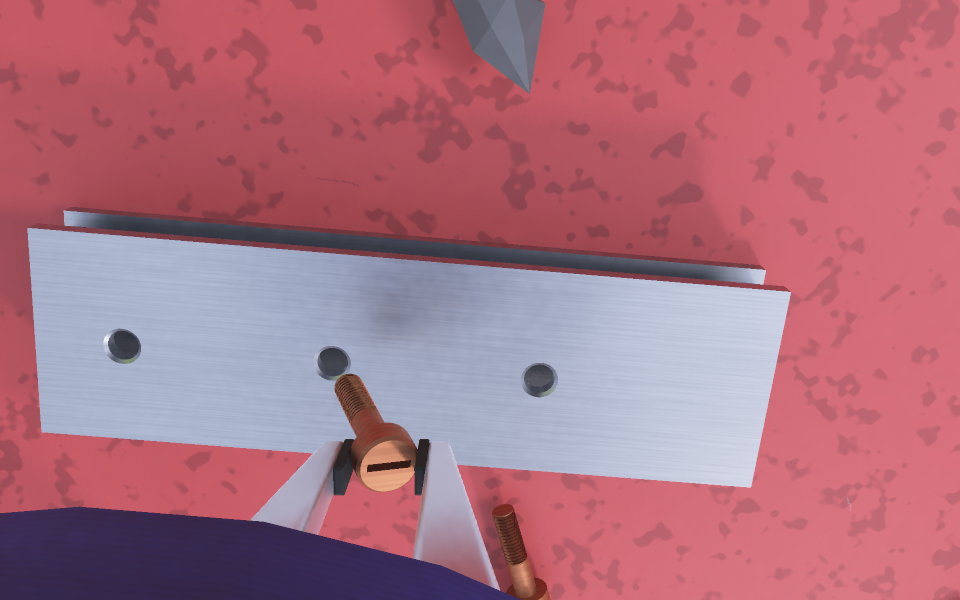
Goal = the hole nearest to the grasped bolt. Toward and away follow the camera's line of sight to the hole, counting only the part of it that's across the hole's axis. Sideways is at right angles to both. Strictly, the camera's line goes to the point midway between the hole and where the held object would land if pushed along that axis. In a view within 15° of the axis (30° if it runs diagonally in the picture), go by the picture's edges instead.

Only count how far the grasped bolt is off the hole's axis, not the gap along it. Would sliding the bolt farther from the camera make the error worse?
No
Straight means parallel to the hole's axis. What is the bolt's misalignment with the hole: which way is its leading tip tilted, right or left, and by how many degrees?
Left, 21 degrees
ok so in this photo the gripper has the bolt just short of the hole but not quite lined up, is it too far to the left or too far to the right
too far to the right
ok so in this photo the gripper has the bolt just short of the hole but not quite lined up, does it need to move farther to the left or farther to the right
farther to the left
